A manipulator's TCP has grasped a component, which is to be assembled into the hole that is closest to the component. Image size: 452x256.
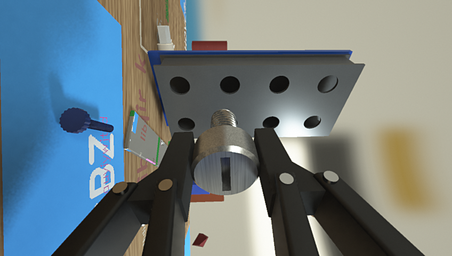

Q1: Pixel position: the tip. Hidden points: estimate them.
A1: (223, 119)
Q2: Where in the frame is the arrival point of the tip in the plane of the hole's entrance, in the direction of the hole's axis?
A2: (221, 84)
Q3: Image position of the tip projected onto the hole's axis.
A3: (233, 120)
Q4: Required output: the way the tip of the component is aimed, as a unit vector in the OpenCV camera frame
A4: [-0.04, -0.56, 0.83]
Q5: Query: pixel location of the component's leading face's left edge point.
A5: (212, 120)
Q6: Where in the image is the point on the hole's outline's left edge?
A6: (219, 86)
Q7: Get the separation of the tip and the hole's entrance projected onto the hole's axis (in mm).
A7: 46 mm
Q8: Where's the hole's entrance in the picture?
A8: (229, 85)
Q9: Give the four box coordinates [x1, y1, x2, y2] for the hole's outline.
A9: [219, 76, 240, 94]
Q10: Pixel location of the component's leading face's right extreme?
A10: (234, 118)
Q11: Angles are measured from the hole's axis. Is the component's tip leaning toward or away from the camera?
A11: It's leaning away from the camera.
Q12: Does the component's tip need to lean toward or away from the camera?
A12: It needs to lean toward the camera.
